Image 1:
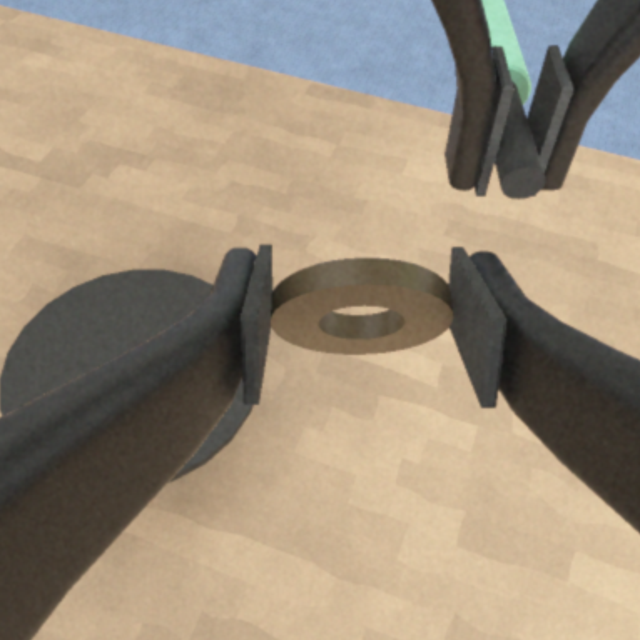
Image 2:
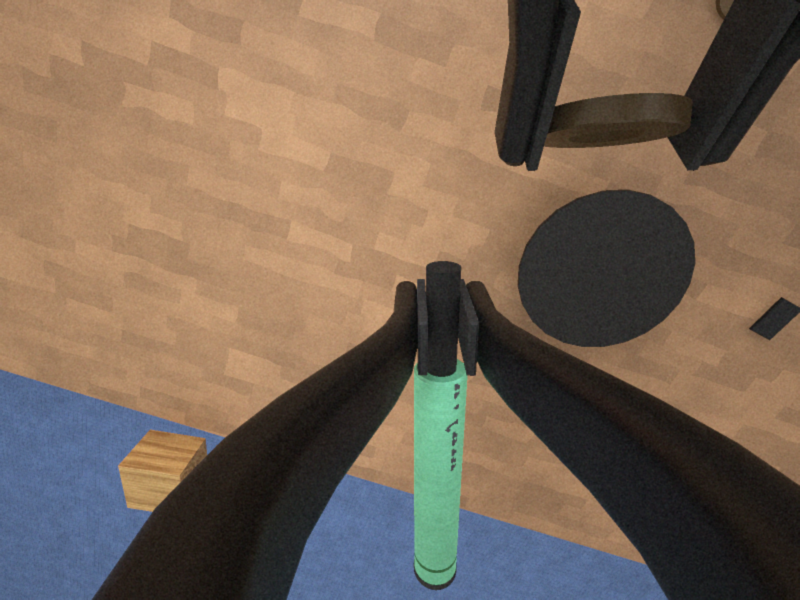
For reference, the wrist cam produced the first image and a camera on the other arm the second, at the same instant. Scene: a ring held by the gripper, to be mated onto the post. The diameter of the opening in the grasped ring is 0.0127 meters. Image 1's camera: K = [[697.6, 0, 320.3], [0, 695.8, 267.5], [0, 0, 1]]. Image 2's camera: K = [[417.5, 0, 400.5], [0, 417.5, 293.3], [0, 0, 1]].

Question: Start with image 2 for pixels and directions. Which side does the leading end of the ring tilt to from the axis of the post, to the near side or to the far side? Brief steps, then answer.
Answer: If it were straight, the ring would be seen about 86° from end-on
It's seen about 99° from end-on
Its rear end leans 99 - 86 = 13° to the far side, so its leading end points to the near side
Answer: near side
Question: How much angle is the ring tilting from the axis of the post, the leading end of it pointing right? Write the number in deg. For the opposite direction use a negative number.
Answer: 4
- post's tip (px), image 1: [523, 183]
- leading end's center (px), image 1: [360, 298]
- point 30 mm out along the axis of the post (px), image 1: [561, 323]
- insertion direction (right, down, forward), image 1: [0.00, -0.76, 0.65]
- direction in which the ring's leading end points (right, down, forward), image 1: [-0.01, -0.89, 0.45]
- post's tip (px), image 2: [443, 266]
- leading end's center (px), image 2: [604, 136]
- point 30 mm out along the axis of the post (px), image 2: [448, 117]
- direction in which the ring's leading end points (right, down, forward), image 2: [0.02, 0.98, 0.18]
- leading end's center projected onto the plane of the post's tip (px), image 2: [581, 268]
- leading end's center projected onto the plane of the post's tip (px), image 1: [355, 178]
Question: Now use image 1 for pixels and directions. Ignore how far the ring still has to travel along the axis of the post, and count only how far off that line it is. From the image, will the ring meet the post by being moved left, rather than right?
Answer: No
